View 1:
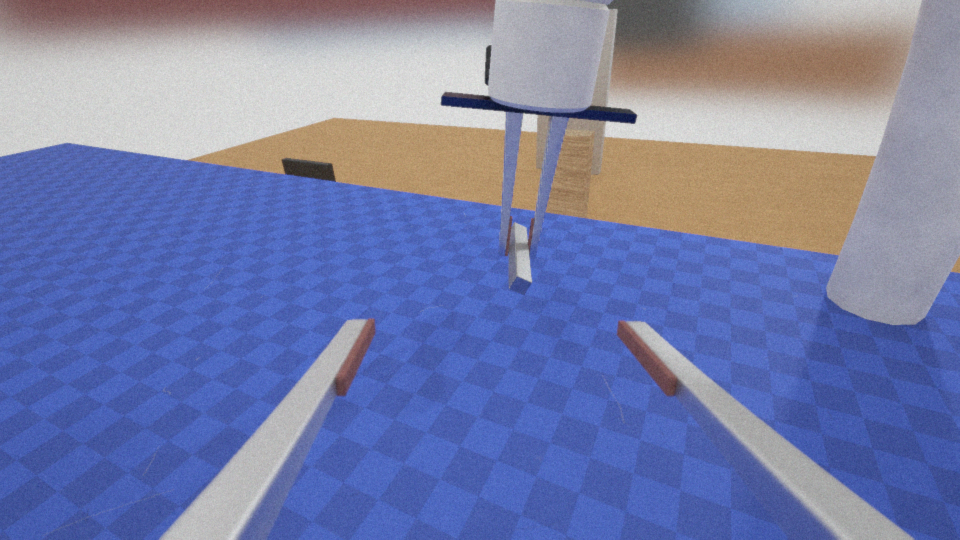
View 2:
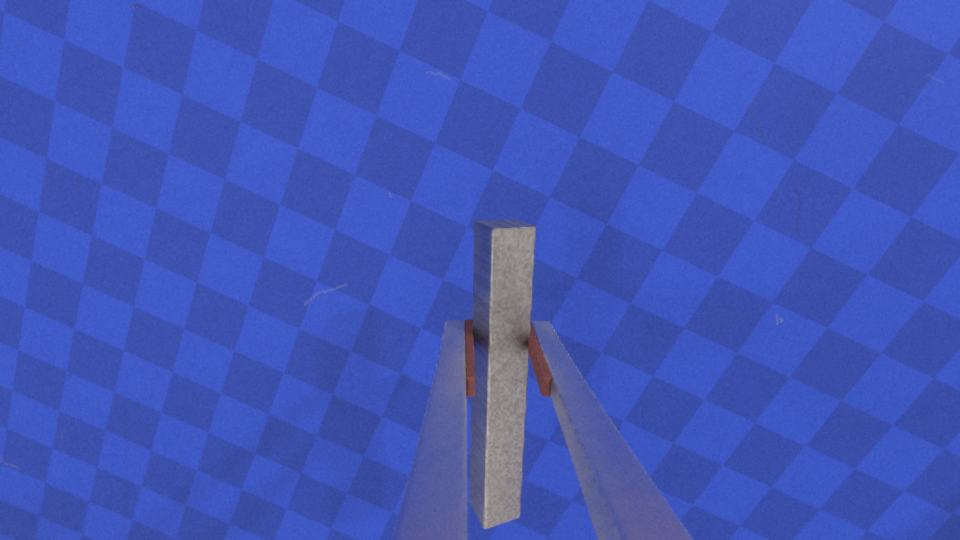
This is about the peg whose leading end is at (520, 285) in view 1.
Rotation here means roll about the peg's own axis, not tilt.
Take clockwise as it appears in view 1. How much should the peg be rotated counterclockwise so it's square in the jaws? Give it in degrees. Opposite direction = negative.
21.3
